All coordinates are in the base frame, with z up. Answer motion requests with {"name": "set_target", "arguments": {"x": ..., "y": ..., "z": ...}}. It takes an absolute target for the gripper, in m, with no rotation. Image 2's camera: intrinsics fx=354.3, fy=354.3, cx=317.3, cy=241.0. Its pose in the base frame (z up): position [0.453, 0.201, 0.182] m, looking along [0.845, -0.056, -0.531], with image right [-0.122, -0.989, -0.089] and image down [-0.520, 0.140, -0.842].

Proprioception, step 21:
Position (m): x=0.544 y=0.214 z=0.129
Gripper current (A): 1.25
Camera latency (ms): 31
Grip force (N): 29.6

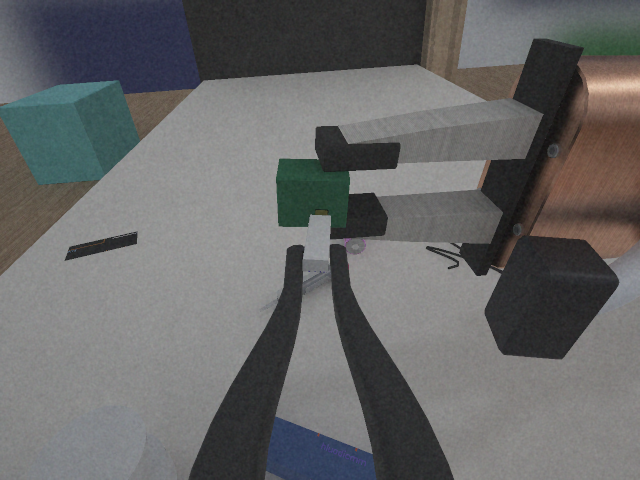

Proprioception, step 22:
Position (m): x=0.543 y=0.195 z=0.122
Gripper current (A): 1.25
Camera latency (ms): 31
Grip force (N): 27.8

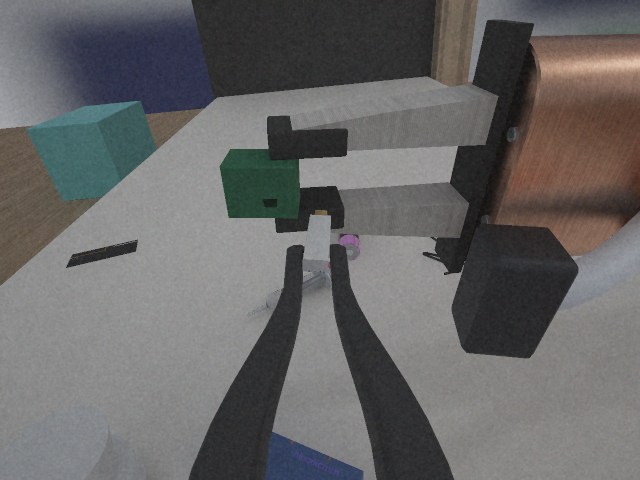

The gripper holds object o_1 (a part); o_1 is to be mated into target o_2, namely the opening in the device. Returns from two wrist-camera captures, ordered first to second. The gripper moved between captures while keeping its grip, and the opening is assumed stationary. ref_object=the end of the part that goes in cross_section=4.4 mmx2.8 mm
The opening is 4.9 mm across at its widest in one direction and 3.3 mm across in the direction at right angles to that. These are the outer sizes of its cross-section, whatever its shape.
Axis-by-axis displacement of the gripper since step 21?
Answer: x=-0.001 y=-0.019 z=-0.007
